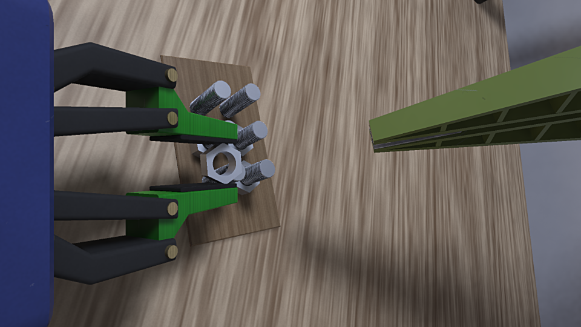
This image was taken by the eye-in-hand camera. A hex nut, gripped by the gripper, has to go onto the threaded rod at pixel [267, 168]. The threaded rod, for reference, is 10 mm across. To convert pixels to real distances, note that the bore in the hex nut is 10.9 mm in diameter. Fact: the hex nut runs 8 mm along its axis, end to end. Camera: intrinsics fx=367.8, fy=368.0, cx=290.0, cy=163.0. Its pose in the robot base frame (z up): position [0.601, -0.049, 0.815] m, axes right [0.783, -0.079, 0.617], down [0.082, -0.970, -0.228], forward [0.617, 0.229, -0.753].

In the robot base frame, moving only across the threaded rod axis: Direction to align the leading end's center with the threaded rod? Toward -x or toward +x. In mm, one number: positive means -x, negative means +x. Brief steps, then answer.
Move toward the bottom of the picture ≈ 11.6 mm, along [0.41, -0.91, 0.00]
Move further from the camera ≈ 27.3 mm, along [0.91, 0.41, 0.00]
x: 11.6 × 0.41 + 27.3 × 0.91 = 29.6 mm
So: -29.6

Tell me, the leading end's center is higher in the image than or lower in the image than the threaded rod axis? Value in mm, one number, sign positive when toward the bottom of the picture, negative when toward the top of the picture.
-11.6

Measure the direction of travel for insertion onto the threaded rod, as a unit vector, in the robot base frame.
[0.00, 0.00, -1.00]

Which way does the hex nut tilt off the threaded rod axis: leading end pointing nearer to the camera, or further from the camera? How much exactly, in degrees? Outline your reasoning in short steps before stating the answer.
Leading end at (217, 163)
10 mm back along its center line: (225, 163)
If it were straight, that would be at (228, 158)
The difference has a component of 3.8 px nearer to the camera
At about 1.96 px/mm, that's 3.8 / 1.96 = 1.9 mm
Its tail end leans asin(1.9 / 10) = 11° that way, so its leading end points further from the camera
So: Further, 11 degrees

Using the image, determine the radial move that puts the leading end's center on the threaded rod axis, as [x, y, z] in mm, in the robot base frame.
[29.7, 0.6, 0.0]

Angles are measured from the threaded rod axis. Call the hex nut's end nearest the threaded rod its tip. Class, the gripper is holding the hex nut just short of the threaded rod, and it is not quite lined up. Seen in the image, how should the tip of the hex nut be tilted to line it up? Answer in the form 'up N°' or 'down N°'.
down 10°

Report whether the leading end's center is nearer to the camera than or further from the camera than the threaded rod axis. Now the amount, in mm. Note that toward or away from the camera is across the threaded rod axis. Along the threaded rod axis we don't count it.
Nearer, 27.3 mm

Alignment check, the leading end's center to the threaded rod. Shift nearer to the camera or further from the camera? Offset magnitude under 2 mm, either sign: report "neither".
Further

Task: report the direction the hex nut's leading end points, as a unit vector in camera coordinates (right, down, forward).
[-0.53, 0.00, 0.85]

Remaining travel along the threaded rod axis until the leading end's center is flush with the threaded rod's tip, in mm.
2.2 mm

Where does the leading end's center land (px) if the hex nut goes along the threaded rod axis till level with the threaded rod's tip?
(215, 164)
